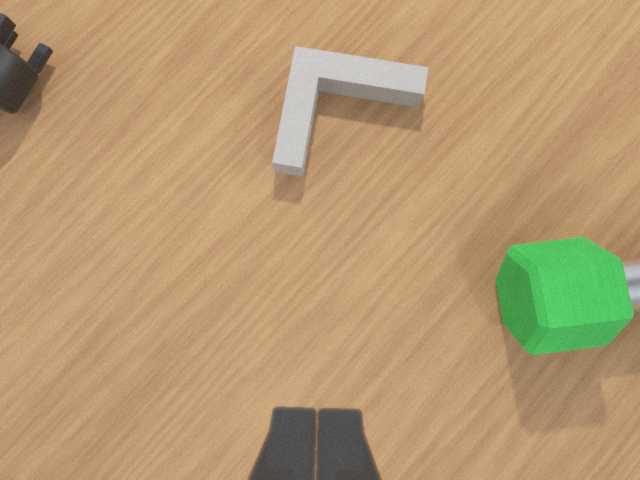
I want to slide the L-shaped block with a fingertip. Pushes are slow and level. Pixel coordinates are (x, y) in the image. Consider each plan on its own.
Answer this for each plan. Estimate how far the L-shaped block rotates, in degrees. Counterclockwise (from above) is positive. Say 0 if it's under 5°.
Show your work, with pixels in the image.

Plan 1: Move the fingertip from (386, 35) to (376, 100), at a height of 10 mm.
Center of mass: (332, 96)
Looking along the push, its line passes 23 mm left of the center of mass.
Pushing on the left turns it clockwise.
Answer: -26

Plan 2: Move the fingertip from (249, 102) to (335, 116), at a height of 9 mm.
Center of mass: (332, 96)
Looking along the push, its line passes 11 mm right of the center of mass.
Pushing on the right turns it counterclockwise.
Answer: 29

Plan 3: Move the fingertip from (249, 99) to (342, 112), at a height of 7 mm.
Center of mass: (332, 96)
Looking along the push, its line passes 8 mm right of the center of mass.
Pushing on the right turns it counterclockwise.
Answer: 29
